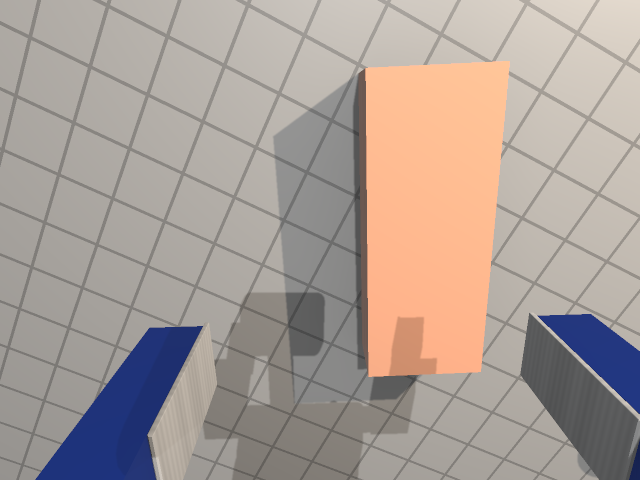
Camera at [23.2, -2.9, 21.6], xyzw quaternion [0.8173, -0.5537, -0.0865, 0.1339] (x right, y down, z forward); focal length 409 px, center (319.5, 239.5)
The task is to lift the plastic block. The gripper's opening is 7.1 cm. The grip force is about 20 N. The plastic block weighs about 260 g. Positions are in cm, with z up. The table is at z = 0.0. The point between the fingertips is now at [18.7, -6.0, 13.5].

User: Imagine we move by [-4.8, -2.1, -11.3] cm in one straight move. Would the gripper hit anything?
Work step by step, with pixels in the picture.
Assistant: Path of the gripper's tip: [368, 349] to [341, 314]
Height above the table: 13.5 cm to 2.2 cm
After 11.4 cm, a finger hits the plastic block at [415, 298].
Answer: Yes

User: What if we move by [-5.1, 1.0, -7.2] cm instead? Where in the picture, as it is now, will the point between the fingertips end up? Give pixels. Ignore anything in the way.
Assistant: [278, 342]

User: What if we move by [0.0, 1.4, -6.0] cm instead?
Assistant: [313, 242]

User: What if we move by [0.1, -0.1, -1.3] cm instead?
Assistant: [369, 318]
